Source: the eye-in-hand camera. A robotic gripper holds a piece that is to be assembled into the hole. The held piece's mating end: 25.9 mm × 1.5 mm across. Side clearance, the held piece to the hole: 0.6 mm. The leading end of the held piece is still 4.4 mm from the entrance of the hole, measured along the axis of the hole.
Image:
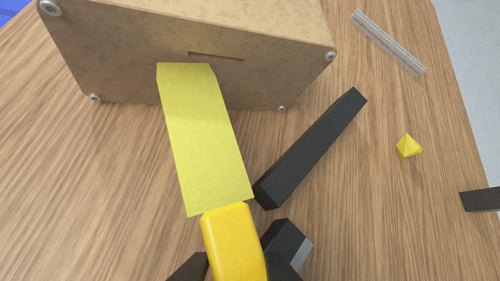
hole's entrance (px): x=217, y=57
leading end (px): x=183, y=63
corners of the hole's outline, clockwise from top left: x=188, y=51, x=245, y=59, x=243, y=63, x=187, y=55
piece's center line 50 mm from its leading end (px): x=212, y=167
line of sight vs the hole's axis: 48°
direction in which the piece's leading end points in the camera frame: [-0.31, -0.91, 0.29]
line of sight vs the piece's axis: 50°
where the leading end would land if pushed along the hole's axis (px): x=183, y=55
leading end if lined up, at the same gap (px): x=218, y=64
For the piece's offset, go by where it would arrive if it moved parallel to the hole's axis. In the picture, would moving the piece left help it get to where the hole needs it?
No
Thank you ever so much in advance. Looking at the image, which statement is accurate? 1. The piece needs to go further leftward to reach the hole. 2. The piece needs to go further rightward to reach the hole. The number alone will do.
2
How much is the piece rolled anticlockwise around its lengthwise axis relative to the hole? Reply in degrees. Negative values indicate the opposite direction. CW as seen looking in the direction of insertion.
-2
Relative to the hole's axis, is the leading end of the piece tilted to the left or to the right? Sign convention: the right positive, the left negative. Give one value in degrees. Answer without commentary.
-10
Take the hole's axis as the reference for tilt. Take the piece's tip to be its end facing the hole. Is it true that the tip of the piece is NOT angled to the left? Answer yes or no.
no
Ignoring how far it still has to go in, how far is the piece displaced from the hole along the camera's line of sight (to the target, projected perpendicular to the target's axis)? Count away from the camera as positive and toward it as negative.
-1.3 mm
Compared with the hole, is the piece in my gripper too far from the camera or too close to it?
It's too close to the camera.
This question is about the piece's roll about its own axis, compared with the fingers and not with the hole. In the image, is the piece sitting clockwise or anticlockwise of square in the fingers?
clockwise
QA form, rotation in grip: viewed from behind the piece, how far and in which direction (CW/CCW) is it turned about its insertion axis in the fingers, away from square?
23° CW
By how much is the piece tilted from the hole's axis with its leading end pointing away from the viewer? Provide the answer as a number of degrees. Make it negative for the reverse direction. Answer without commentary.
-1
